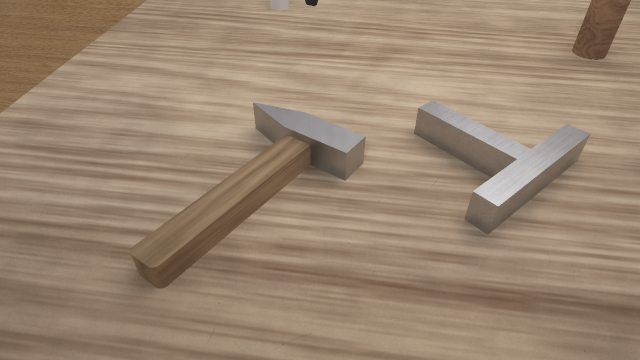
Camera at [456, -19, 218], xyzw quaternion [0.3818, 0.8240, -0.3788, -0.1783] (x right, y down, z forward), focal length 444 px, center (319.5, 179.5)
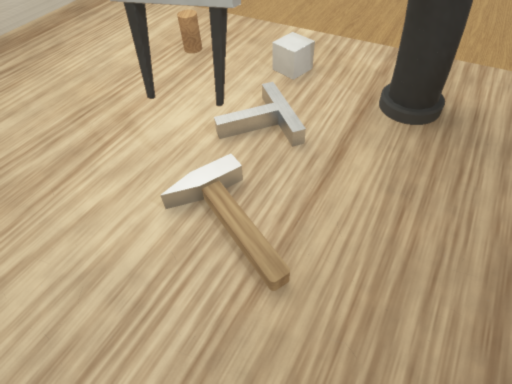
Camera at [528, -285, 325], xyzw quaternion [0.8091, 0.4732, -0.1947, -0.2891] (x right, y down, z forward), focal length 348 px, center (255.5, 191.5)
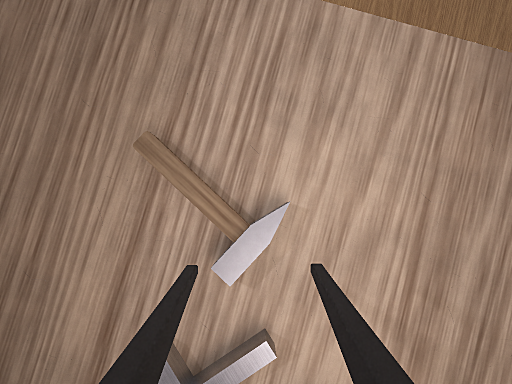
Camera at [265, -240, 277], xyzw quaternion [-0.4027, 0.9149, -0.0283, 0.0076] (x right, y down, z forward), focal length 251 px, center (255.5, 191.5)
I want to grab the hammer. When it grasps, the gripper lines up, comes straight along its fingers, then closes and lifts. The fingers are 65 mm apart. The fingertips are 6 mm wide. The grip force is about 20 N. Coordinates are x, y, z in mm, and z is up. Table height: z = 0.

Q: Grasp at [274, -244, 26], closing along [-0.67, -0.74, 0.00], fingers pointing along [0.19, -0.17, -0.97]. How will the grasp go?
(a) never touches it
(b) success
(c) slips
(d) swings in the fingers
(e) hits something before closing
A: a
